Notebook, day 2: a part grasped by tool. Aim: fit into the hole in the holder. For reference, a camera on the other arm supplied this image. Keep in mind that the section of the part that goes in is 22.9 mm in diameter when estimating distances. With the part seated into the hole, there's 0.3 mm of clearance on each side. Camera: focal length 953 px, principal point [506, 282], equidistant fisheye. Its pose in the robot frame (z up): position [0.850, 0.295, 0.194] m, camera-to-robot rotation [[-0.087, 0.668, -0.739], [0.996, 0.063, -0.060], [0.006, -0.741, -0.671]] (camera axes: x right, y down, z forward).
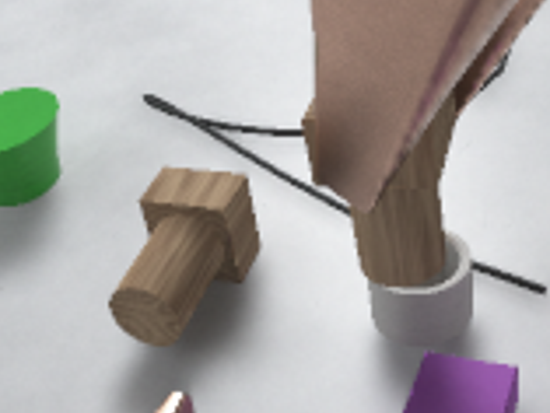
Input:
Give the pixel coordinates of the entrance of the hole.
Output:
[418, 258]
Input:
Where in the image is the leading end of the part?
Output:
[402, 258]
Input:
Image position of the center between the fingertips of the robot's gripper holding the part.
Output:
[386, 153]
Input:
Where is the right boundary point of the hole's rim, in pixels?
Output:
[460, 255]
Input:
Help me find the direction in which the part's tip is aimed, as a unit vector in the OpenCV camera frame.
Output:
[0.04, 0.75, 0.66]
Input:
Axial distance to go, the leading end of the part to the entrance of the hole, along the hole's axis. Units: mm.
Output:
12 mm
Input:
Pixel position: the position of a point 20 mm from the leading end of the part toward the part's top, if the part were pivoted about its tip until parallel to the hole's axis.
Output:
[397, 197]
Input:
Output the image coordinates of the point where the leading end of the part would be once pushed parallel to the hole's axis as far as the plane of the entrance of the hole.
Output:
[405, 293]
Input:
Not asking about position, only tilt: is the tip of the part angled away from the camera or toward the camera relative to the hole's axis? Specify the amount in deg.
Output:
Toward, 0.9°
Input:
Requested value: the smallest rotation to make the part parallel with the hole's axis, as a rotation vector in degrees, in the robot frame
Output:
[-3, 0, 0]
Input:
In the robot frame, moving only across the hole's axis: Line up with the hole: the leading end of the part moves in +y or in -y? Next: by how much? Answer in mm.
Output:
+y, 1 mm
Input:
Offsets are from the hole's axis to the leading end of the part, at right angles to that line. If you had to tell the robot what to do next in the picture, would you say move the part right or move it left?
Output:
I'd say move it right.
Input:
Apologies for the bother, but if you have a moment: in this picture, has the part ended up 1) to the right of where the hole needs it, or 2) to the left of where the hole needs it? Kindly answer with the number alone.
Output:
2
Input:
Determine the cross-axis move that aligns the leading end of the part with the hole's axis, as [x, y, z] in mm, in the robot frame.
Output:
[-14.5, 1.1, 0.0]
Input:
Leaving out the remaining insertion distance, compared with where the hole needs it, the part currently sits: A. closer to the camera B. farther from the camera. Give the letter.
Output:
A
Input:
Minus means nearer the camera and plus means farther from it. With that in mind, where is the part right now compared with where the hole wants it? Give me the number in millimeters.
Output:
-14 mm
